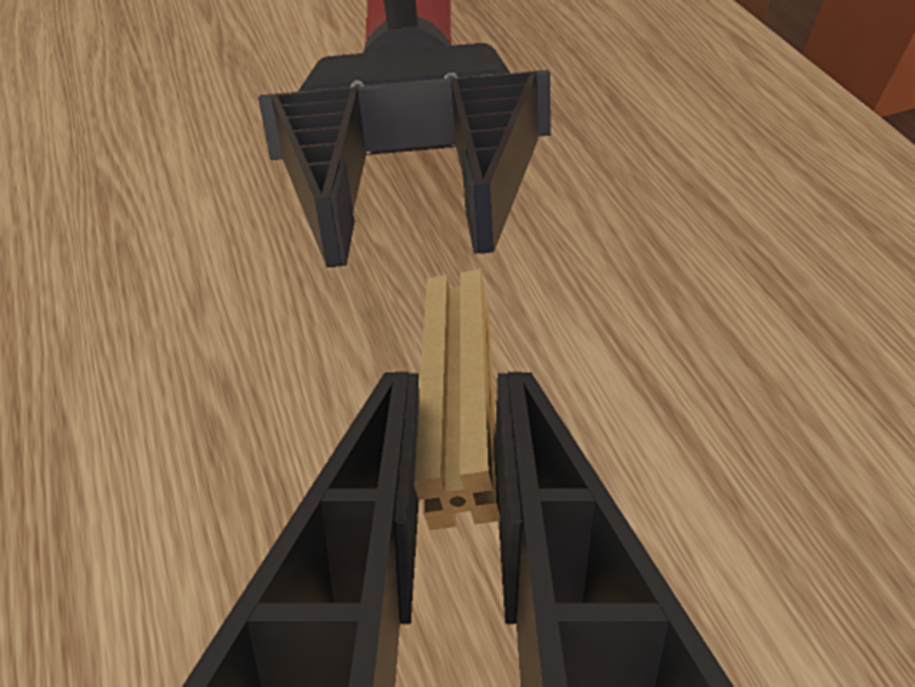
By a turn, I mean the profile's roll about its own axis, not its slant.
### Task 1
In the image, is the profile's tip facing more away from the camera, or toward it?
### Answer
away

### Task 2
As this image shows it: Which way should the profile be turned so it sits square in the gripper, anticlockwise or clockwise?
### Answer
clockwise

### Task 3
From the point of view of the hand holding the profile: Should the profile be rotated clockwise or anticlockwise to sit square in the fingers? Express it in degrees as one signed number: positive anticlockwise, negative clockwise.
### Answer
-12
